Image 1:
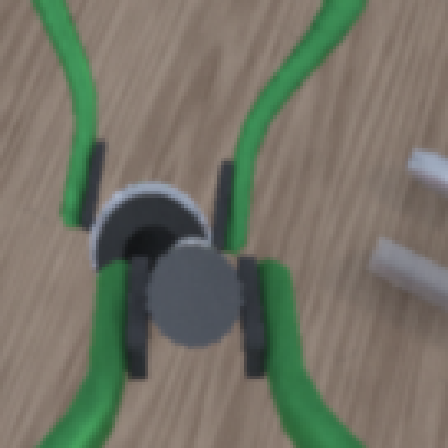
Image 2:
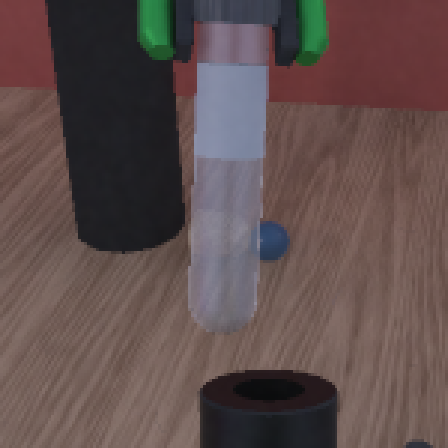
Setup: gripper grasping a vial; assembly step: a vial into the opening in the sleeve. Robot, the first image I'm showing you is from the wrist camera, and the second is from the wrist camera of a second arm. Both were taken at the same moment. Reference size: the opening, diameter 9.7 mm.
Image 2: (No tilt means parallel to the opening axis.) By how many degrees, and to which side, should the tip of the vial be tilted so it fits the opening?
3° to the right

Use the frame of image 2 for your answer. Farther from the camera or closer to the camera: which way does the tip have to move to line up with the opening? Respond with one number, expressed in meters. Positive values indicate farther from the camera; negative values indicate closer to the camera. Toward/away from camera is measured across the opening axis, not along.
0.000

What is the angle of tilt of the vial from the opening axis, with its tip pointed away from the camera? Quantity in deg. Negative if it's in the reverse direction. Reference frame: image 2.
1
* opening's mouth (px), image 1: [152, 256]
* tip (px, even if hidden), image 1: [193, 267]
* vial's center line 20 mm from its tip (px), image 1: [193, 277]
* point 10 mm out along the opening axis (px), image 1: [153, 261]
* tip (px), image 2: [221, 331]
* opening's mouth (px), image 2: [268, 389]
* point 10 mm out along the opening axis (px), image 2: [268, 317]
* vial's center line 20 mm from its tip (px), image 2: [227, 184]
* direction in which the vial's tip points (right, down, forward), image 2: [-0.05, 0.99, 0.16]
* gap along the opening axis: 0.008 m
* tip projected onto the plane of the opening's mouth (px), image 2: [221, 389]
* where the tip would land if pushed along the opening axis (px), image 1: [191, 263]
